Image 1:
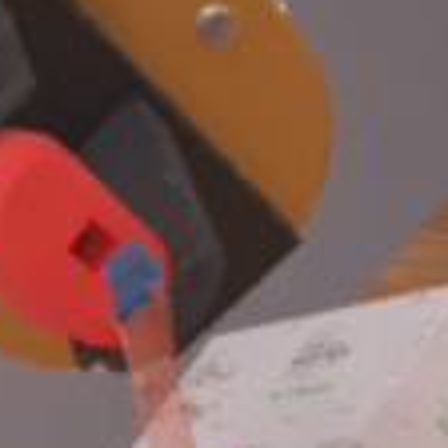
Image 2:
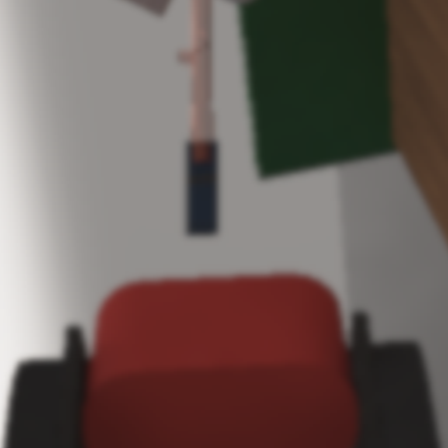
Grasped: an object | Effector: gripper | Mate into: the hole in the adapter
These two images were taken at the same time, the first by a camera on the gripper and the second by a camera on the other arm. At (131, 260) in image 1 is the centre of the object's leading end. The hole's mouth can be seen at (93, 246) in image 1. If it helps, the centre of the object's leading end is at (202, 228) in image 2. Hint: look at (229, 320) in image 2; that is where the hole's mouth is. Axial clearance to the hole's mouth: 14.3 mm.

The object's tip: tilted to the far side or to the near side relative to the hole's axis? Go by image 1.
Far side

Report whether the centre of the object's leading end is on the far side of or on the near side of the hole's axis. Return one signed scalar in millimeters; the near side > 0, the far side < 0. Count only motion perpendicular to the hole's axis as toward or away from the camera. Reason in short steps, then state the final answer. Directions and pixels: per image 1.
Image 1: tip at (131, 260), hole at (93, 246)
Image 2: tip at (202, 228), hole at (229, 320)
Let g be the gap along the axis, d the offset away from image 1's camera, and s the offset downward in image 1
s ≈ 0.4 mm
In image 1 it looks 3.8 mm out along the axis: 0.46 g + 0.89 d = 3.8
In image 2 it looks 10.0 mm out along the axis: 0.6 g - 0.35 d + 0.72 s = 10.0
Solving: g = 14.4 mm, d = -3.1 mm
So: 3.1

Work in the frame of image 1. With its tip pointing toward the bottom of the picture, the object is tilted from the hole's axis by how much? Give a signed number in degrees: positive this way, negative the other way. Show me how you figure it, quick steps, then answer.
Tip at (131, 260)
20 mm back along its center line: (156, 380)
If it were straight, that would be at (239, 285)
The difference has a component of 111.1 px toward the bottom of the picture
At about 11.56 px/mm, that's 111.1 / 11.56 = 9.6 mm
Its tail end leans asin(9.6 / 20) = 29° that way, so its tip points toward the top of the picture
So: -29
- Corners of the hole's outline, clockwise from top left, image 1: (91, 217), (119, 243), (95, 276), (68, 250)
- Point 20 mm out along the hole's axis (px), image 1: (191, 269)
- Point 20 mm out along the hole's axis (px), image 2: (226, 214)
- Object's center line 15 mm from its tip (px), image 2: (202, 112)
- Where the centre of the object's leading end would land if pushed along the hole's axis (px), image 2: (201, 306)
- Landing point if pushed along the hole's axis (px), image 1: (64, 244)

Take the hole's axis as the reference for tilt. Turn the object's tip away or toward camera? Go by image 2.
toward

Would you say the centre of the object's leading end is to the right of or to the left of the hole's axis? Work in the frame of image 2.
Left
